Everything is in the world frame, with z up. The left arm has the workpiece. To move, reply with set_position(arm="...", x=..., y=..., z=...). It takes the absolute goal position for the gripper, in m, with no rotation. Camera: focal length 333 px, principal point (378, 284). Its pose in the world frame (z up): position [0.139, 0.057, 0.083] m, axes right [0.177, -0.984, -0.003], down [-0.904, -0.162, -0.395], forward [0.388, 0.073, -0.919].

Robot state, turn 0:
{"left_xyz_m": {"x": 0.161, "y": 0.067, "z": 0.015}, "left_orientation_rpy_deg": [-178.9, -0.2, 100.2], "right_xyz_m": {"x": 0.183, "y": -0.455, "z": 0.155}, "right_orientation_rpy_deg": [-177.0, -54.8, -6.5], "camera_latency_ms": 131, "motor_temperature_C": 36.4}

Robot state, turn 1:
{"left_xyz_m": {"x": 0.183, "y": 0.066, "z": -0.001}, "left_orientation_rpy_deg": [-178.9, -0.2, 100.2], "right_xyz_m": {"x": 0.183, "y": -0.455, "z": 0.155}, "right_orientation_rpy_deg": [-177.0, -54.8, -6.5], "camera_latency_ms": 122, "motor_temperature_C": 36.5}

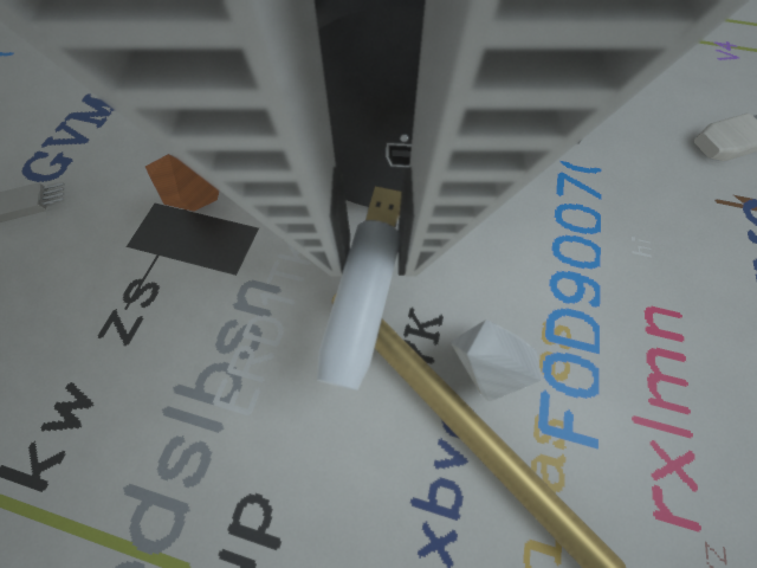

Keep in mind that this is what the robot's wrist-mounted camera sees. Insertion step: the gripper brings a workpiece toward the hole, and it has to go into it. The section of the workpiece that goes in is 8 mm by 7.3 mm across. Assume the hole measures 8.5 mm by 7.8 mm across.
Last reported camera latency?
122 ms
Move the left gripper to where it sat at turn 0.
set_position(arm="left", x=0.161, y=0.067, z=0.015)
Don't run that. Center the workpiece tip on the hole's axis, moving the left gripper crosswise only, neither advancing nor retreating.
set_position(arm="left", x=0.183, y=0.063, z=0.001)
